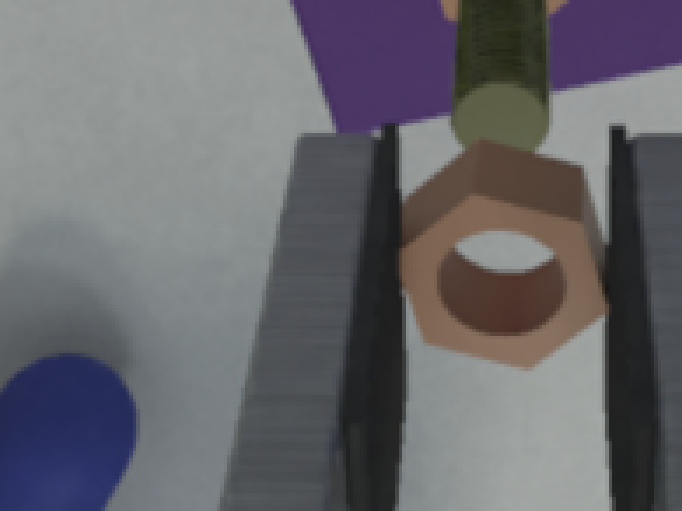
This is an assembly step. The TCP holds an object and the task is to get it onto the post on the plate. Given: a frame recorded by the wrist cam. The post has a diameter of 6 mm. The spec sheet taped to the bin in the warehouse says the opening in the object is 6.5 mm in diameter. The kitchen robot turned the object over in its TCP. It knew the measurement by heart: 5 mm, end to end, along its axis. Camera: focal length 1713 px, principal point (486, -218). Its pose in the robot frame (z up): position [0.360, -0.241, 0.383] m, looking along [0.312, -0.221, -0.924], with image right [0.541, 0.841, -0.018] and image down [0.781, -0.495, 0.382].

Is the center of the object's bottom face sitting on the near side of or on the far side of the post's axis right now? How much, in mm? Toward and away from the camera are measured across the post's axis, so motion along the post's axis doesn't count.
0.7 mm to the near side
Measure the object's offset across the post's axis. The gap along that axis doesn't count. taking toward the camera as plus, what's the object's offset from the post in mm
+0.7 mm
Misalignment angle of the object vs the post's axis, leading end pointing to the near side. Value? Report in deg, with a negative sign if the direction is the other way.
0
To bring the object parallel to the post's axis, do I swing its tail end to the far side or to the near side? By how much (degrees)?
0°
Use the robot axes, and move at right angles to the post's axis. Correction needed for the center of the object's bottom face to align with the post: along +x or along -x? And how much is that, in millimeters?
0.4 mm +x
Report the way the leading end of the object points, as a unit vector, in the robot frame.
[0.02, 0.04, -1.00]
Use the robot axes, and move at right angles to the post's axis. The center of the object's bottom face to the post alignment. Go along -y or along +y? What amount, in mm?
0.7 mm -y
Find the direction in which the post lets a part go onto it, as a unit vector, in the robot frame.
[0.00, 0.00, -1.00]
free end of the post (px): (500, 123)
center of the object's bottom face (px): (506, 221)
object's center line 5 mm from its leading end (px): (501, 283)
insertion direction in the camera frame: [0.02, -0.38, 0.92]
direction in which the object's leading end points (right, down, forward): [0.06, -0.38, 0.92]
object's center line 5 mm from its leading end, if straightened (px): (505, 283)
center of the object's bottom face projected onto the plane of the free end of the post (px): (507, 112)
